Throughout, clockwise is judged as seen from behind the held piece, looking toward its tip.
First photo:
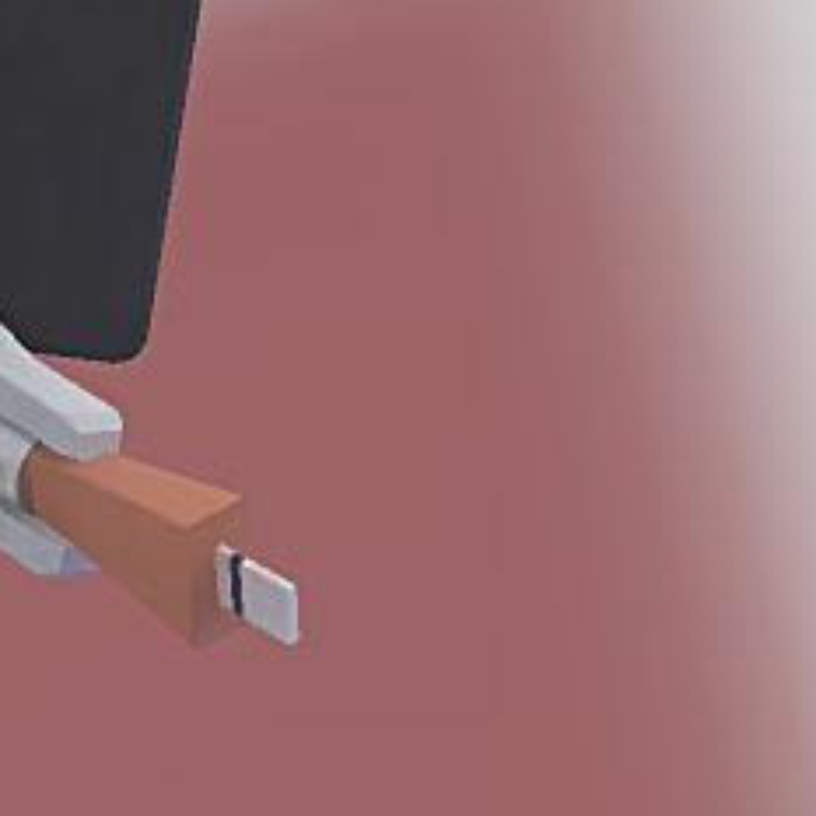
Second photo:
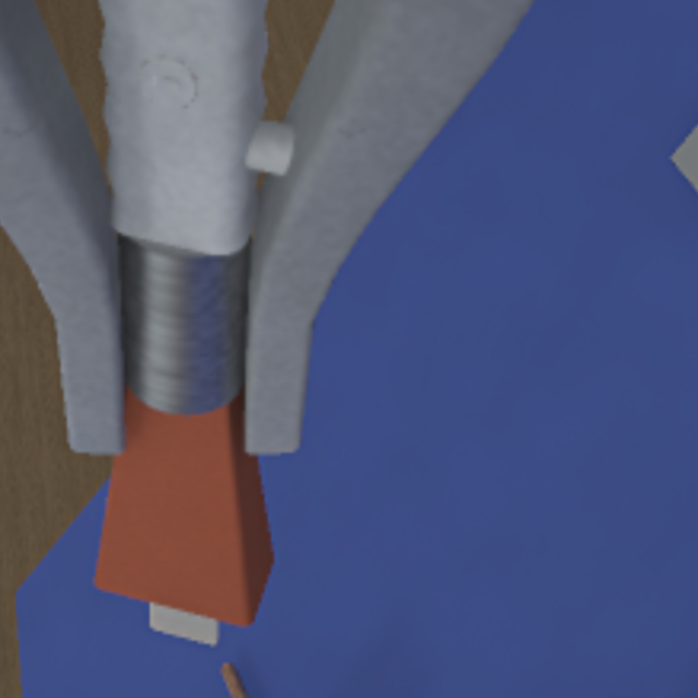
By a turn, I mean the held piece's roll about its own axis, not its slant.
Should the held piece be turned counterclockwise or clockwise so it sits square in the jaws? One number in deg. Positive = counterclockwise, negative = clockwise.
17
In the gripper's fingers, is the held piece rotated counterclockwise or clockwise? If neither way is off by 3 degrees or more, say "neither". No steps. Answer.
Clockwise
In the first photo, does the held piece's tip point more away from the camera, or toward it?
Toward
